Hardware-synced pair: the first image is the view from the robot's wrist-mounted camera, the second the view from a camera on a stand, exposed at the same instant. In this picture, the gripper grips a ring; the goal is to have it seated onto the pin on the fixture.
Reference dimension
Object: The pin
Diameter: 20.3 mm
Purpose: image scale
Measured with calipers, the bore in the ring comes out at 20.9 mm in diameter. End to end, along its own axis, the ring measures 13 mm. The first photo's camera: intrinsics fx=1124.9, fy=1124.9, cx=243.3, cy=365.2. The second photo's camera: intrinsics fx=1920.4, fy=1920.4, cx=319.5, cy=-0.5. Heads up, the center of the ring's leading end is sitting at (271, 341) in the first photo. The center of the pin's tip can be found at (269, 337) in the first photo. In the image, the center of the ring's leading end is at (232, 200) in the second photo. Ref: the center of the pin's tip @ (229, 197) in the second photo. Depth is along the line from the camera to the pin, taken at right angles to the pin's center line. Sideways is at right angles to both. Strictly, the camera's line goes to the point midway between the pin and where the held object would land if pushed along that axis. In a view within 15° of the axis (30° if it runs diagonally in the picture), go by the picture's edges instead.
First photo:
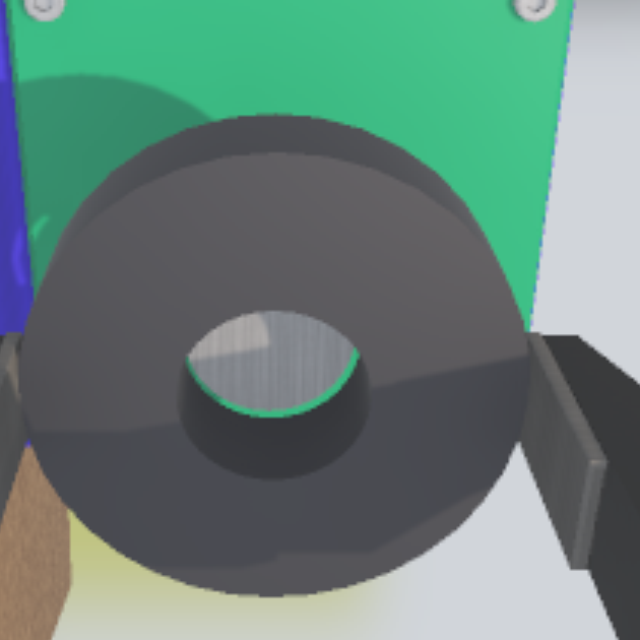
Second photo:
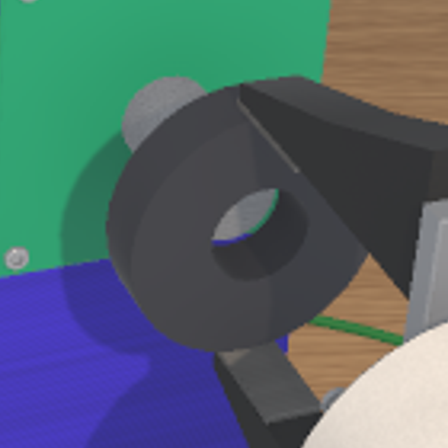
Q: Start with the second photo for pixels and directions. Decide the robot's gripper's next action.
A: It's lined up and straight, so guide it straight on.
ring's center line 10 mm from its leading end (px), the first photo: (273, 383)
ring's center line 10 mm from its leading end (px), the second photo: (253, 226)
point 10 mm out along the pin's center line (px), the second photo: (250, 223)
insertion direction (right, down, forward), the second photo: [-0.44, -0.43, 0.79]
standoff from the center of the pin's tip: 0.0013 m
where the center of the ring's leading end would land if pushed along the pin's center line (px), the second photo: (229, 197)
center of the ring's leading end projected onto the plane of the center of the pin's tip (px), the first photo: (271, 336)

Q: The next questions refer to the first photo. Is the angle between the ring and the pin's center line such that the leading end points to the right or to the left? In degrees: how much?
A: 0°
